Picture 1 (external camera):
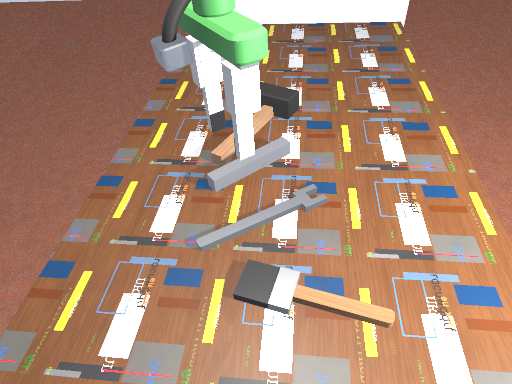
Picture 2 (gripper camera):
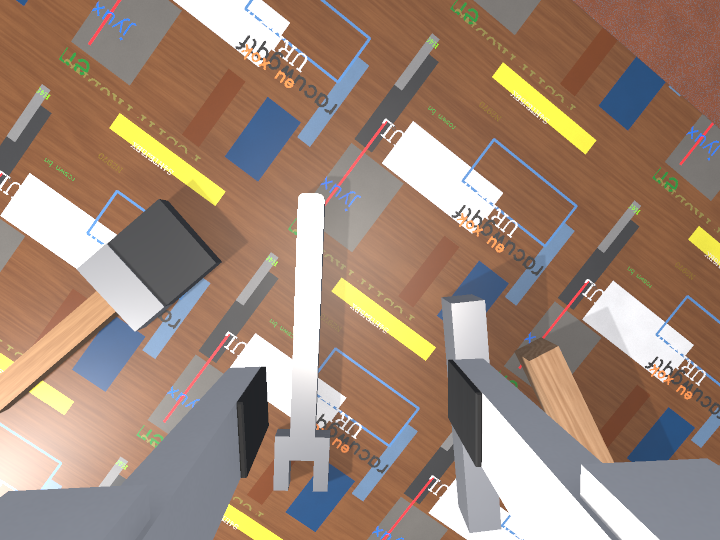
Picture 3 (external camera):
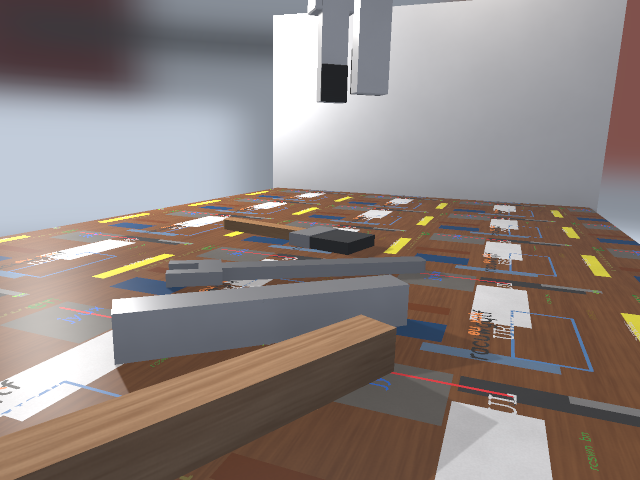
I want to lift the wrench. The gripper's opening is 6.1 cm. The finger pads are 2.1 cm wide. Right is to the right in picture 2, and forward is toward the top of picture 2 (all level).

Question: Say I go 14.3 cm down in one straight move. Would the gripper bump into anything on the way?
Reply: Yes
